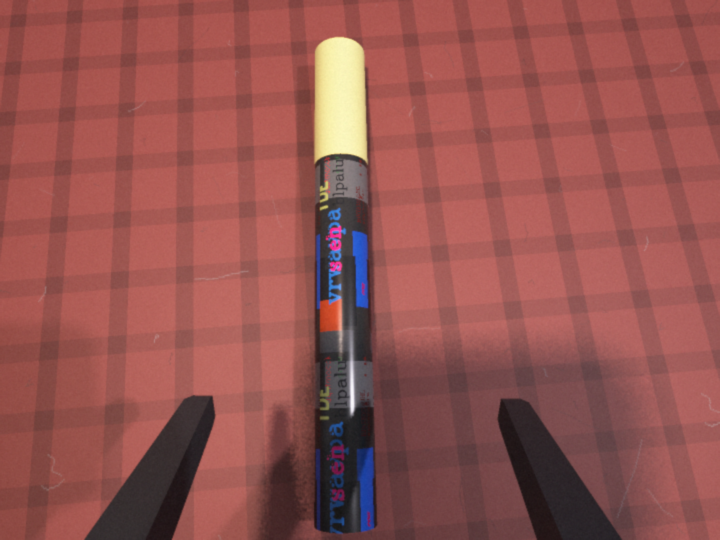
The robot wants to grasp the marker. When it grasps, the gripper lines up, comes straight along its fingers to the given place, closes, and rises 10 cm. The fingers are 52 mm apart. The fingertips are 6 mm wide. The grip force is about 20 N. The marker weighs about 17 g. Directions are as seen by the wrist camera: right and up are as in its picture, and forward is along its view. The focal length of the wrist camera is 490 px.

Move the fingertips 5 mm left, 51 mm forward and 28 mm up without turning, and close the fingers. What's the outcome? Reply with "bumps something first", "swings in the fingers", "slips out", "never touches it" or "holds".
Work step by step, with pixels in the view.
Open fingertips: (249, 259) and (430, 261)
Their height above the table: 10 mm
Way in: clear.
The fingers overlap it by 11 mm from their tips.
Width at the pads: 15 mm
Once gripped, the pads press on it about 5° from head-on.
Weight: about 17 g
Center of mass: (342, 258)
The pads can hold that.
Answer: holds
